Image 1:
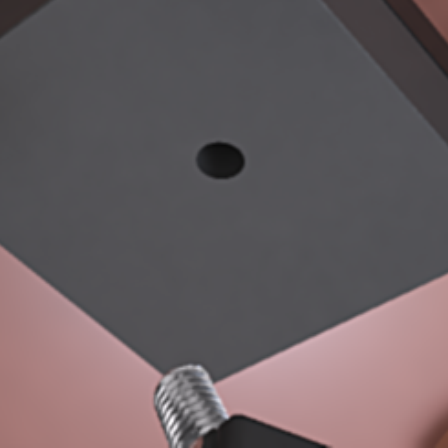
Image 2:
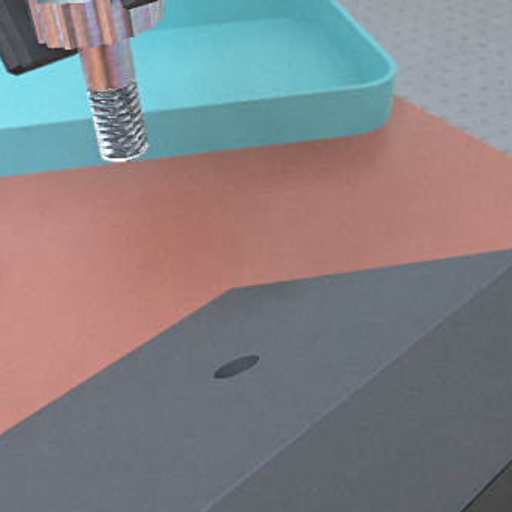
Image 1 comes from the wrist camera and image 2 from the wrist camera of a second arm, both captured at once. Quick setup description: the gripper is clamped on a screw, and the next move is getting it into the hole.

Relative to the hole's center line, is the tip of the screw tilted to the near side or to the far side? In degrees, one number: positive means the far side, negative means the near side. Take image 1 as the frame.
+17
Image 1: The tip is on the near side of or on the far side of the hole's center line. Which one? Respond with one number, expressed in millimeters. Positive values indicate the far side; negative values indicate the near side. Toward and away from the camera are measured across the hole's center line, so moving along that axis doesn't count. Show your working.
Image 1: tip at x=181, y=390, hole at x=220, y=160
Image 2: tip at x=124, y=151, hole at x=236, y=366
Let g be the gap along the axis, d the offset away from image 1's camera, and s the offset to the right in image 1
s ≈ -1.7 mm
In image 1 it looks 29.2 mm out along the axis: 0.68 g + 0.74 d + 0.01 s = 29.2
In image 2 it looks 38.9 mm out along the axis: 0.96 g + 0.05 d - 0.29 s = 38.9
Solving: g = 39.9 mm, d = 2.9 mm
Final answer: +2.9
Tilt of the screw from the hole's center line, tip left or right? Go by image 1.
Left
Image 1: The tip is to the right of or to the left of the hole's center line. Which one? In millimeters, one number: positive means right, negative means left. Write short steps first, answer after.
Tip at x=181, y=390, hole at x=220, y=160
Gap along the axis ≈ 40.0 mm
Pushed straight in, it lands at x=208, y=172
Its miss has a component of 10.0 px left
Scale that way ≈ 5.86 px/mm
Offset = 10.0 / 5.86 = 1.7 mm
Final answer: -1.7
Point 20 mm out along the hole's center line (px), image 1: x=210, y=254
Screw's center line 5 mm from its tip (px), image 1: x=193, y=417
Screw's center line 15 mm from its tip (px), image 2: x=106, y=59
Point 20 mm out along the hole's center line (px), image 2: x=189, y=260
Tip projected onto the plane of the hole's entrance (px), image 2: x=220, y=369
